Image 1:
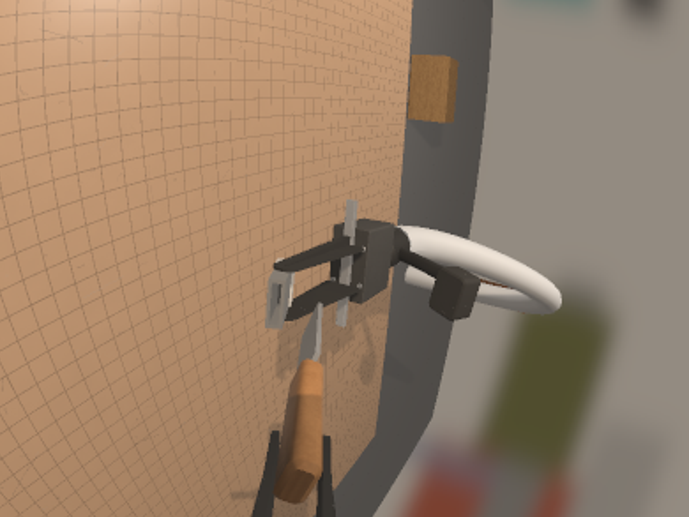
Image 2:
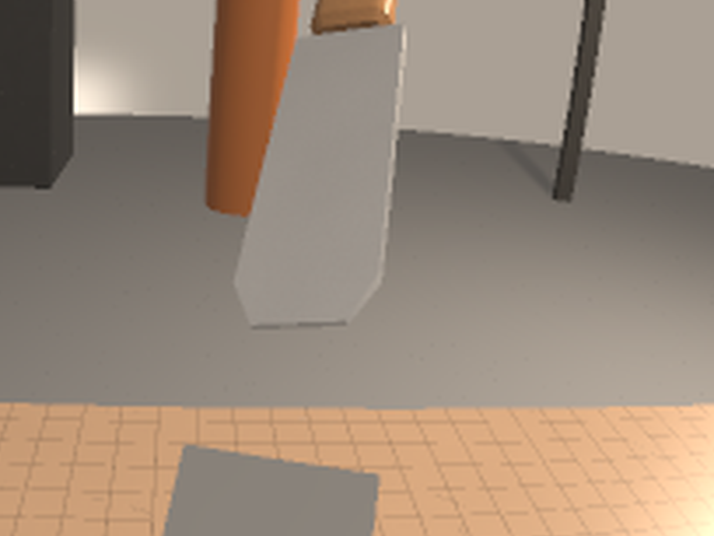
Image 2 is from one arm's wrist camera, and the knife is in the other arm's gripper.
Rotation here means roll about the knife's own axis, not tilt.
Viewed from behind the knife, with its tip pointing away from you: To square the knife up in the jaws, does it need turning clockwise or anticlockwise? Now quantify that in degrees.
19° anticlockwise
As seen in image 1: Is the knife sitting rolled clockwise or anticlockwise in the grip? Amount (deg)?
19° clockwise
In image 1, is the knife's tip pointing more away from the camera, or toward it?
Away
